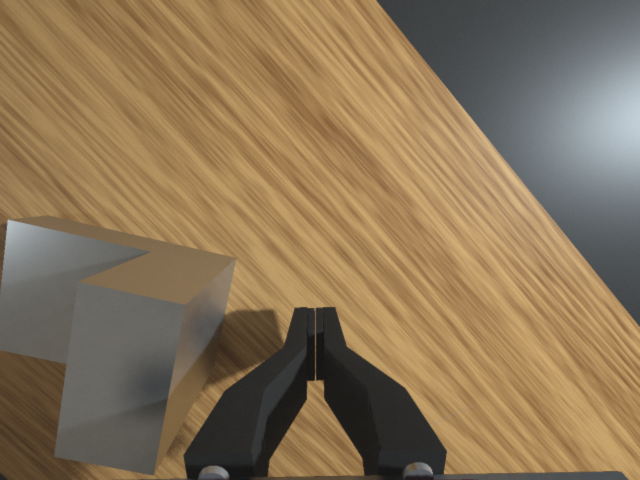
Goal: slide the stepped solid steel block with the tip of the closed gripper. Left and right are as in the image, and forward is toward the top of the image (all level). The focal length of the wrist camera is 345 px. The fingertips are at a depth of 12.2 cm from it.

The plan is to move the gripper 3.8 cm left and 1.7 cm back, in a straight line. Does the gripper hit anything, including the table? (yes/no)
yes
